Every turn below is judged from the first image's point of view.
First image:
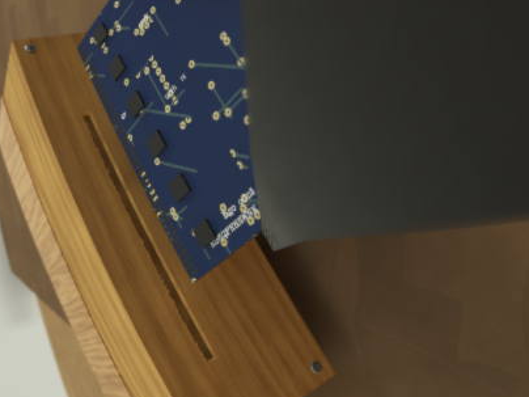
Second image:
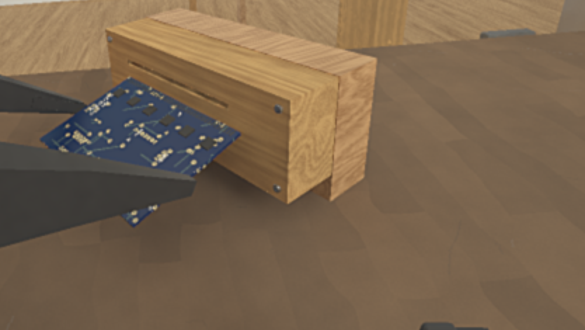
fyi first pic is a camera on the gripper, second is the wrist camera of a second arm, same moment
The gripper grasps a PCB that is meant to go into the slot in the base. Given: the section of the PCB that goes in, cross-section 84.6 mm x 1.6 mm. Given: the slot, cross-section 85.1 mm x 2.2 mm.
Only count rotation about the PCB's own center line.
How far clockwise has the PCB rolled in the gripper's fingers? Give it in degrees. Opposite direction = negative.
0
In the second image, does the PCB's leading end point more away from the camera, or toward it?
away
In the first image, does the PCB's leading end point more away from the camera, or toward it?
away
